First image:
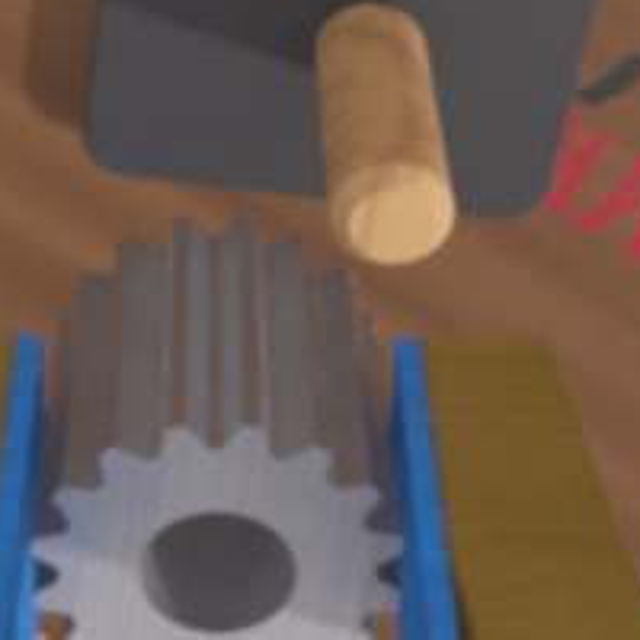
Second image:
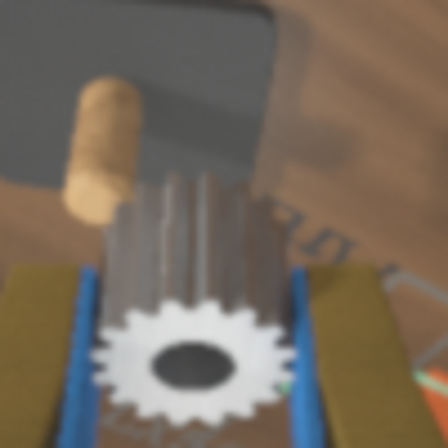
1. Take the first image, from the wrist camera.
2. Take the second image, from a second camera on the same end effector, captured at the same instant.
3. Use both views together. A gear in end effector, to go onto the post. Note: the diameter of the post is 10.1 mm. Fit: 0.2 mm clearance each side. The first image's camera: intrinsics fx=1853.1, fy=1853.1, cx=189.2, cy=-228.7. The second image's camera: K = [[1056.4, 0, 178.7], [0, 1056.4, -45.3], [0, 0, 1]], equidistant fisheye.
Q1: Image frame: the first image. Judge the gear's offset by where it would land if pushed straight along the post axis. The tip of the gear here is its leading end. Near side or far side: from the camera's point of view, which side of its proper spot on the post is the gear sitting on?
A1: Far side
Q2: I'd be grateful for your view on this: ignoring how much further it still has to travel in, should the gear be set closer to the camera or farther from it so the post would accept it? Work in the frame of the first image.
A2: closer
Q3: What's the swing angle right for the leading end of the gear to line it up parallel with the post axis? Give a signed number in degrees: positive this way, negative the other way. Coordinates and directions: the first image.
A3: 0
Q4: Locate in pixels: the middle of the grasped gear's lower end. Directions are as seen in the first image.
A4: x=216, y=347
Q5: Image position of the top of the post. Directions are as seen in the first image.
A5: x=393, y=225
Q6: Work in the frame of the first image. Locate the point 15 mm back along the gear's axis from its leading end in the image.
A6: x=217, y=492
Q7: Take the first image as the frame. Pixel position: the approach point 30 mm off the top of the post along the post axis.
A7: x=430, y=516
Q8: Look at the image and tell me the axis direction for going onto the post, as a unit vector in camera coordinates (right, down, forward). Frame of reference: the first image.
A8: [0.02, -0.42, 0.91]
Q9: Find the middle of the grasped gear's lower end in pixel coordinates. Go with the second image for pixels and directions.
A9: x=195, y=238
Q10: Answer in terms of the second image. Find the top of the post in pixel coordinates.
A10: x=98, y=204
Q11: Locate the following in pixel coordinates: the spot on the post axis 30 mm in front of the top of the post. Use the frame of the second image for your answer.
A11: x=79, y=360
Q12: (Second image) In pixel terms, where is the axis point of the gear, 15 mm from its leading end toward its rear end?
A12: x=194, y=322
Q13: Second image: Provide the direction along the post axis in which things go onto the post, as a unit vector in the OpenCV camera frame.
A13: [0.02, -0.46, 0.89]
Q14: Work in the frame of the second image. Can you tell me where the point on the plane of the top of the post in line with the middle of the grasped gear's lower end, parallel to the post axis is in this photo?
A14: x=196, y=188
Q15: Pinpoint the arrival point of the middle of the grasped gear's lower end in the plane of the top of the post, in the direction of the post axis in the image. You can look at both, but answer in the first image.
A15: x=217, y=256
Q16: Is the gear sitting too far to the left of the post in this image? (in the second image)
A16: No
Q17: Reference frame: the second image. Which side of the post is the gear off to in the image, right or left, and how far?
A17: Right, 13.9 mm
